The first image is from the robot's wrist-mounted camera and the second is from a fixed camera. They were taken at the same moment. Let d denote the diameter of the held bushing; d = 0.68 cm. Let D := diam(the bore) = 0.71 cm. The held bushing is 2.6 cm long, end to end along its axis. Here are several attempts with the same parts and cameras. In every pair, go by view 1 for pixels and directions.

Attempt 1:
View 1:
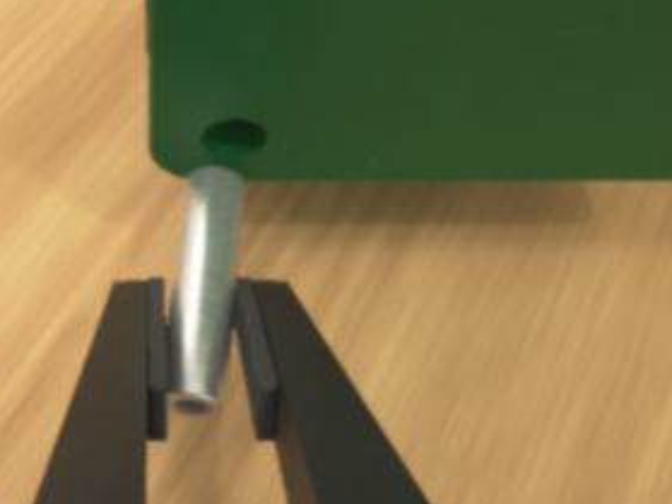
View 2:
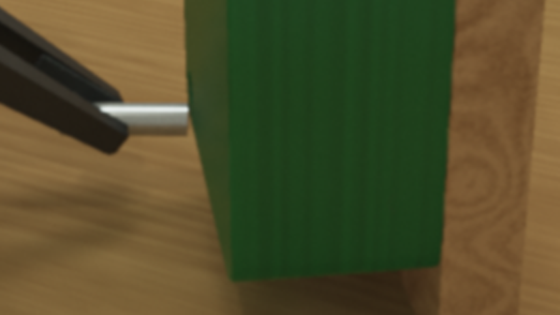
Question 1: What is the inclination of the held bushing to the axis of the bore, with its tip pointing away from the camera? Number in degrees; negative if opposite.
+2

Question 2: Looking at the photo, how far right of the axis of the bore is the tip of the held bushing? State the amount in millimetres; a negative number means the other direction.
-2

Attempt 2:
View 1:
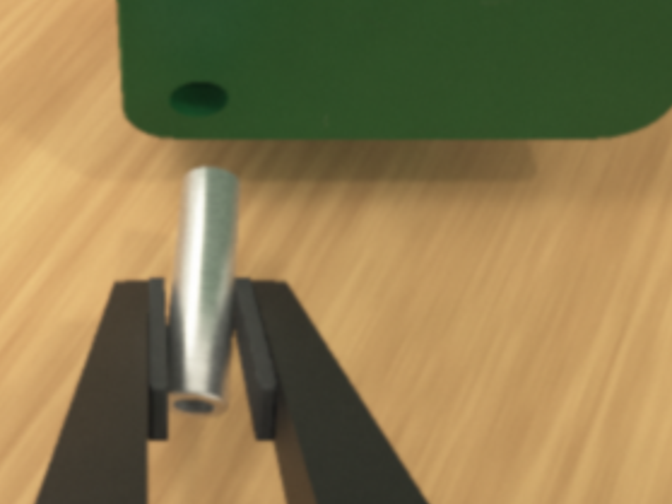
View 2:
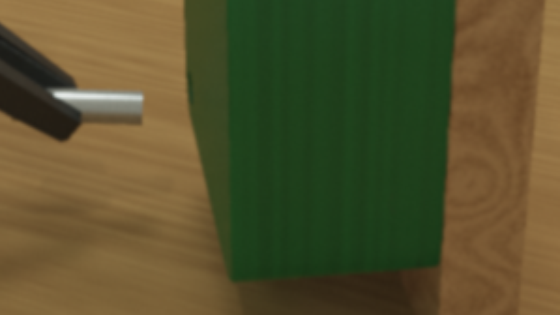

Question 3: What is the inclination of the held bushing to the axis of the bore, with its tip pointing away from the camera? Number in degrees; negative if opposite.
+4

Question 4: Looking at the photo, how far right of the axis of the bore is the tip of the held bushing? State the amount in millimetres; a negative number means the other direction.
+1

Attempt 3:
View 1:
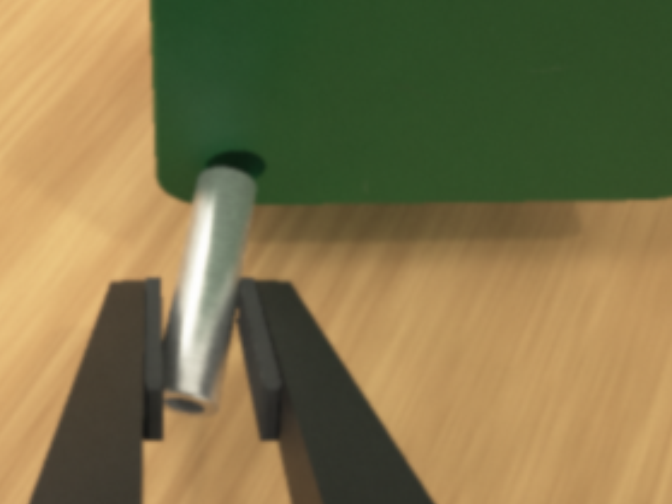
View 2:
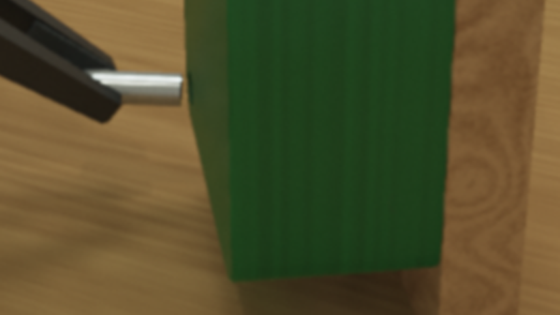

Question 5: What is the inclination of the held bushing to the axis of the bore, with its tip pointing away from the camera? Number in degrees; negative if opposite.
+2

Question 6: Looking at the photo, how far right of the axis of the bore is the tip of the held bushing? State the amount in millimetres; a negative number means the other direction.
-1

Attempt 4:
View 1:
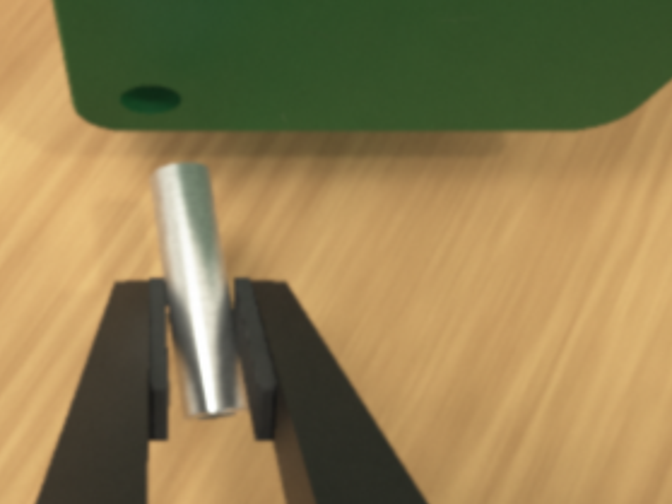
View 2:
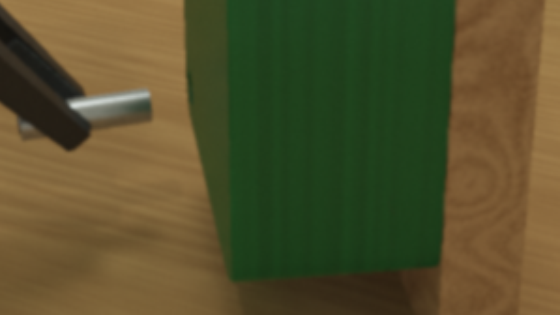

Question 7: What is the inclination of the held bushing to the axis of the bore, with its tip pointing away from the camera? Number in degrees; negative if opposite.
0

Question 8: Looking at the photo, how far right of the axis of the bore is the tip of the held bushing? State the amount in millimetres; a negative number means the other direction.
+3

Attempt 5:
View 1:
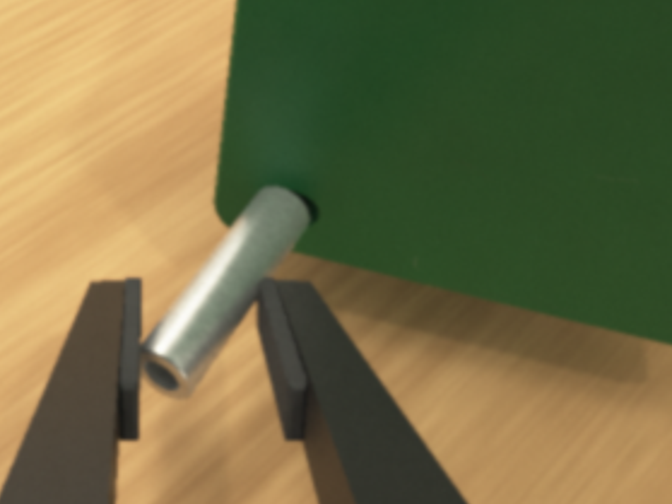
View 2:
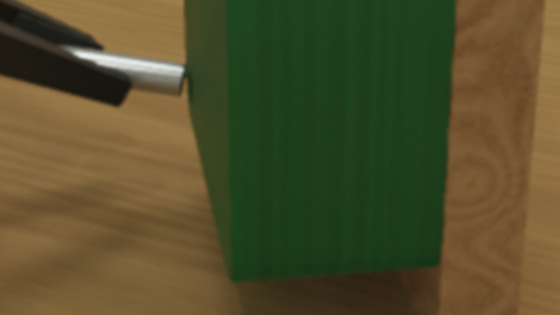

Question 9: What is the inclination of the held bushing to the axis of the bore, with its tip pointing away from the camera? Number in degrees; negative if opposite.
+6

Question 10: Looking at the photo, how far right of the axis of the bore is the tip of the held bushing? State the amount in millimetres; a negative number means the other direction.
-1

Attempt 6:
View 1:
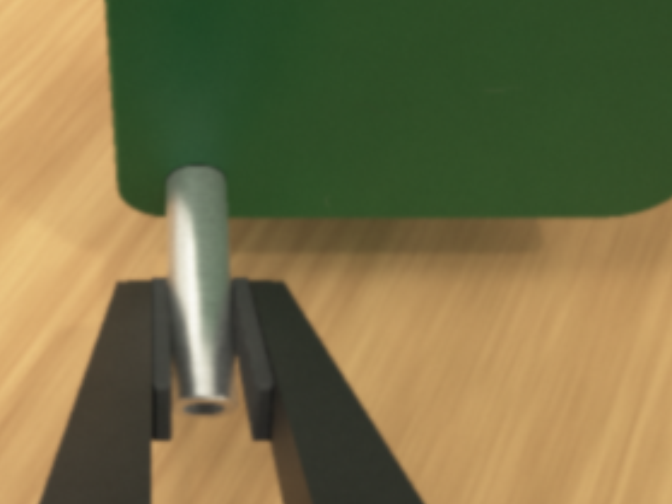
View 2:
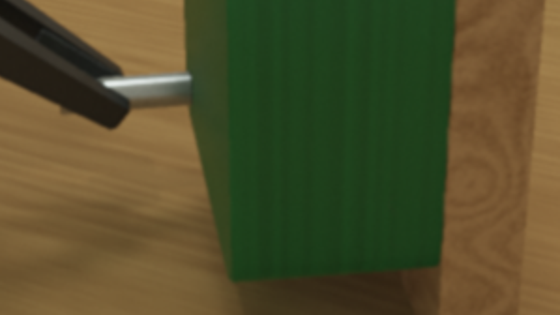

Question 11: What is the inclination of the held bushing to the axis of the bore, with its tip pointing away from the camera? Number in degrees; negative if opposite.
0

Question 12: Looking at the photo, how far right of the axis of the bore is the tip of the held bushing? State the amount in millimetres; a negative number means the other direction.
0
